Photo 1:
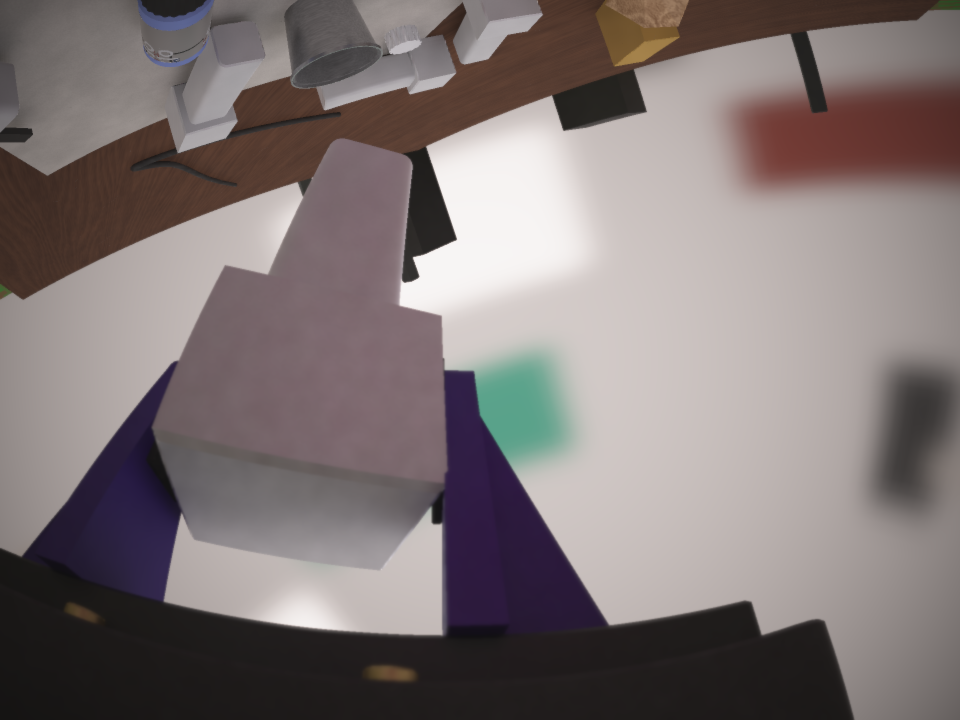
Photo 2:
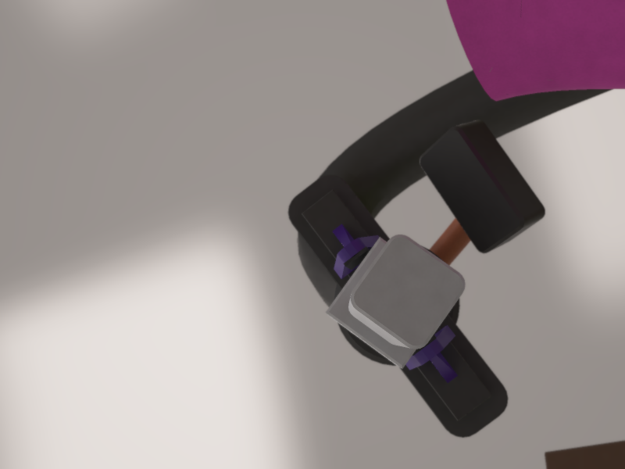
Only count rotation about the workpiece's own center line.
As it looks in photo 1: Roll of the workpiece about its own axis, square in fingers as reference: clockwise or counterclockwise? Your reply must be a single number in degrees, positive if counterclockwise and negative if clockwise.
-17
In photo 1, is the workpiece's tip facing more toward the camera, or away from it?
Away
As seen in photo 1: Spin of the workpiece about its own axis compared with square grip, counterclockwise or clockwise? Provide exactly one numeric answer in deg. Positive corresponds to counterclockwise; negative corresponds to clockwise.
-17
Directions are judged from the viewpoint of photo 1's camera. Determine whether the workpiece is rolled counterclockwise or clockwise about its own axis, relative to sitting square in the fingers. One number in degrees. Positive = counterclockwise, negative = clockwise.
-17
